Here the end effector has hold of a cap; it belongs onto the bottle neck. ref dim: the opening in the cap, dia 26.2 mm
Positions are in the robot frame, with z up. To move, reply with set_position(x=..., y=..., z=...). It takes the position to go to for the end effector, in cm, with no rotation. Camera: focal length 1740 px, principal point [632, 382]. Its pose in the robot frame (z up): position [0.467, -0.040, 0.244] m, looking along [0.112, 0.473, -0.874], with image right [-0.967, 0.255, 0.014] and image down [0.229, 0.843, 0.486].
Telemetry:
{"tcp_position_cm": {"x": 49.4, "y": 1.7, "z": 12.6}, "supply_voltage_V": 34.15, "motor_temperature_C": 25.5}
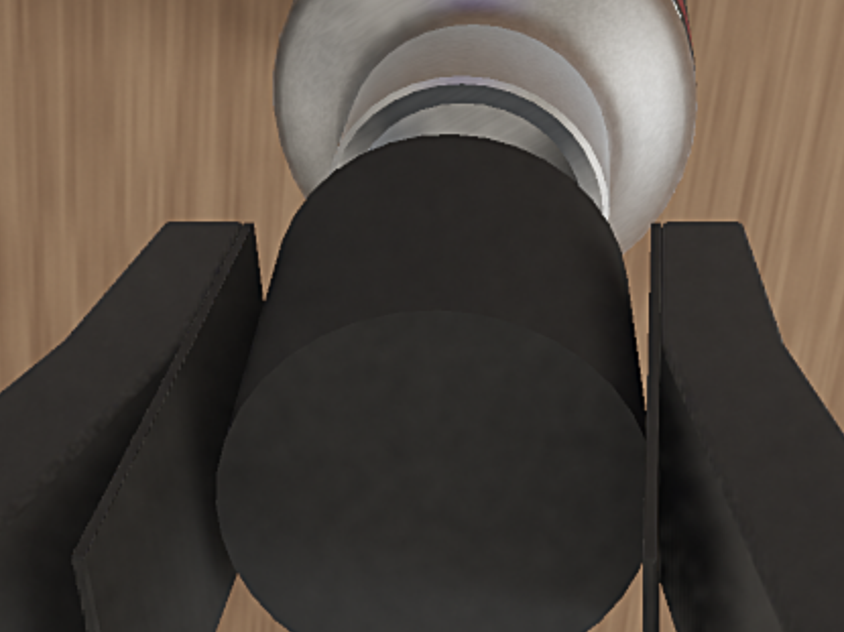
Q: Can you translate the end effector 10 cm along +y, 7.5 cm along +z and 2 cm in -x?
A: set_position(x=47.4, y=11.7, z=20.1)
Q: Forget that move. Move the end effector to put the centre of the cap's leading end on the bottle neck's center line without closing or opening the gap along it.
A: set_position(x=49.4, y=1.7, z=12.6)
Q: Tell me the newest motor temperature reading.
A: 25.5 C
